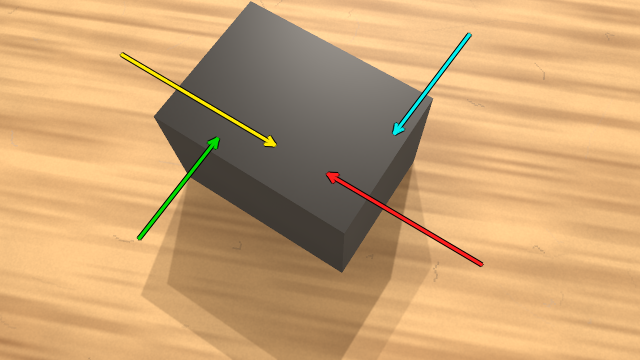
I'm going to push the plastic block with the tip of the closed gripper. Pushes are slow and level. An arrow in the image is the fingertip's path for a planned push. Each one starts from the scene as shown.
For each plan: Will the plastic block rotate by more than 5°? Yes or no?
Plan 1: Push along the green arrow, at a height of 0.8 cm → Yes
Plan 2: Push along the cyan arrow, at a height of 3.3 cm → Yes
